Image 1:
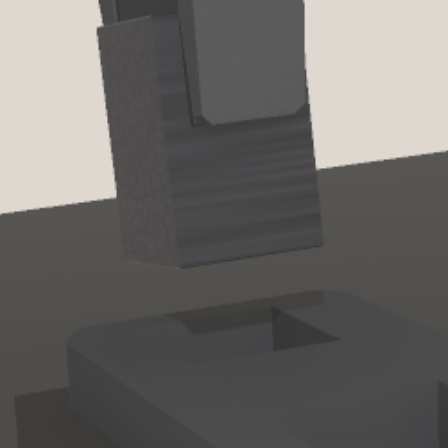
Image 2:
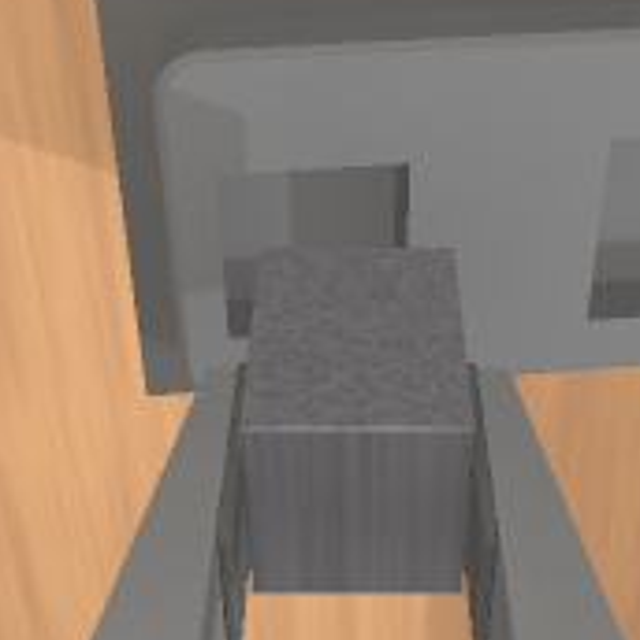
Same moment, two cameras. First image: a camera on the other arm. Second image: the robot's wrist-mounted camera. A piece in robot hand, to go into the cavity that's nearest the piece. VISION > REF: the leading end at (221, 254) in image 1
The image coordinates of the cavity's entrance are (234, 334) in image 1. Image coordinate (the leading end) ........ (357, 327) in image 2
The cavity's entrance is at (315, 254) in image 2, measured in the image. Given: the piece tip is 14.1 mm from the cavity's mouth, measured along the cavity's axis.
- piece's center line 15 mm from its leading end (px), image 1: (211, 156)
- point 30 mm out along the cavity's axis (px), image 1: (225, 145)
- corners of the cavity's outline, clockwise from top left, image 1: (132, 328), (271, 306), (340, 339), (192, 365)
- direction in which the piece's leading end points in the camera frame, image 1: [0.12, 0.98, 0.18]
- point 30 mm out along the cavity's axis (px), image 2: (345, 381)
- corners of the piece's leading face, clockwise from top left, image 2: (260, 246), (453, 246), (444, 400), (269, 400)
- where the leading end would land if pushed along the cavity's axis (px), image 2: (342, 272)
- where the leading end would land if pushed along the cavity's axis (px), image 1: (226, 342)

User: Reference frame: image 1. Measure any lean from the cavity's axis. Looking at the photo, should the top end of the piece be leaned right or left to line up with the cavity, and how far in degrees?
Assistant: Right, 3.6°

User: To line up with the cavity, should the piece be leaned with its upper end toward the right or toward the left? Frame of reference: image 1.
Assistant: Its upper end should be leaned toward the right.

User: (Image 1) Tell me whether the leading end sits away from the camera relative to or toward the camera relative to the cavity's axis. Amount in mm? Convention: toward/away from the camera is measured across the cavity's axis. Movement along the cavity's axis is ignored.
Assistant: toward, 4.5 mm

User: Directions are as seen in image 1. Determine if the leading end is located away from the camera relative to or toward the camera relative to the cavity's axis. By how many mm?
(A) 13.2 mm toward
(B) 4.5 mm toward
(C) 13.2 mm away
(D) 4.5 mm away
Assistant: B

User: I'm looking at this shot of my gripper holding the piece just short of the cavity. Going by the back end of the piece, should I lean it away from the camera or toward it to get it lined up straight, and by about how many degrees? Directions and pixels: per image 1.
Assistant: Toward the camera, 7.3°

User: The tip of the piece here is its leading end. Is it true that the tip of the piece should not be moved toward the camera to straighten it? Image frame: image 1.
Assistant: Yes

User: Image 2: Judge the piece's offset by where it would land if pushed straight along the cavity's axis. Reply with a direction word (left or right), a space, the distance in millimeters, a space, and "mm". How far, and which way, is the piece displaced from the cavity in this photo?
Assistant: right 2.9 mm

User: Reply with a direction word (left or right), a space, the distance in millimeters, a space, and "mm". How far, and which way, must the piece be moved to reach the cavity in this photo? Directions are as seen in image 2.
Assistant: left 2.9 mm
